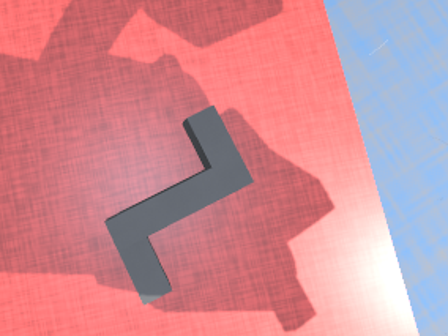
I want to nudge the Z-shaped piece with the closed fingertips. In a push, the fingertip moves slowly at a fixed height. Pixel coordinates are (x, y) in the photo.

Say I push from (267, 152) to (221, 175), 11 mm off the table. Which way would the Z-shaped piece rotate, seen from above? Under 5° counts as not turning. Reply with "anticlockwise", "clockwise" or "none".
none
